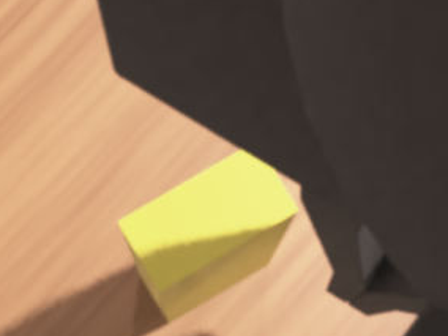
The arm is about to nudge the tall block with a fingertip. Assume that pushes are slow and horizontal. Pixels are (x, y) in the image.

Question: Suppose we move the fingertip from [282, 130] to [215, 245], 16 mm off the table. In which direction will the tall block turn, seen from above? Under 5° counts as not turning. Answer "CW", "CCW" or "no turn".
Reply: no turn
